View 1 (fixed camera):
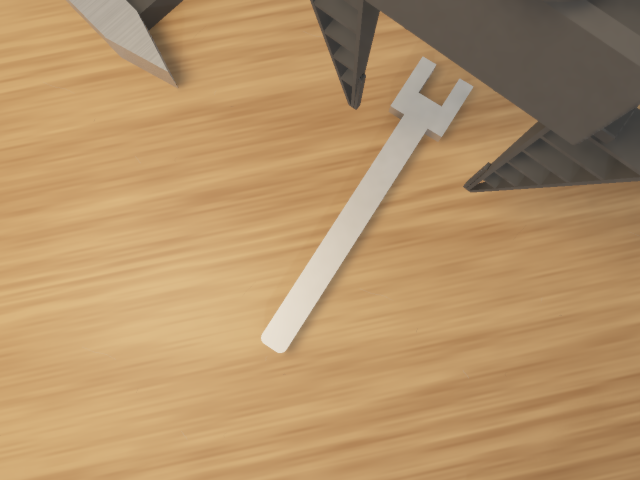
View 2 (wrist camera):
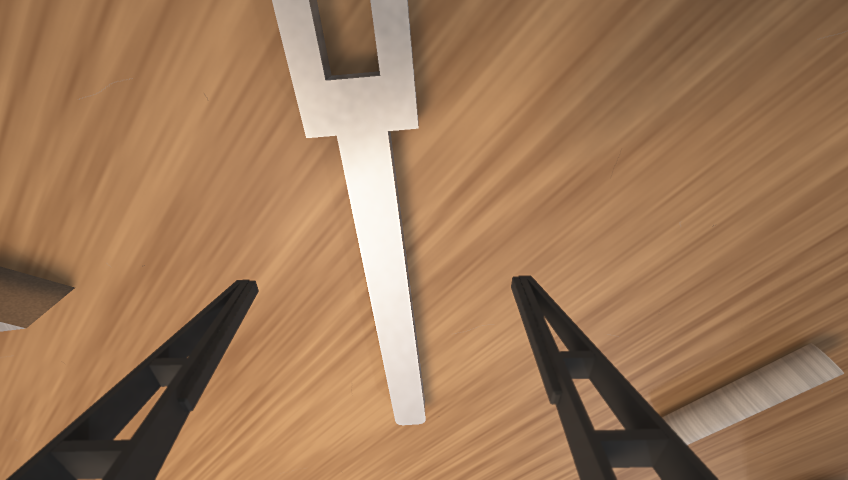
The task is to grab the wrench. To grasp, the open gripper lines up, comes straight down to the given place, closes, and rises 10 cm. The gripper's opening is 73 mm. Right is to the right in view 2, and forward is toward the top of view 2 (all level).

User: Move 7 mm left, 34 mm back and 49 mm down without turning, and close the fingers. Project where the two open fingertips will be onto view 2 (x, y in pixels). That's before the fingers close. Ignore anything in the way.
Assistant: (300, 276) and (463, 274)

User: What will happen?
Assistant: It's held firmly, and lifts cleanly.
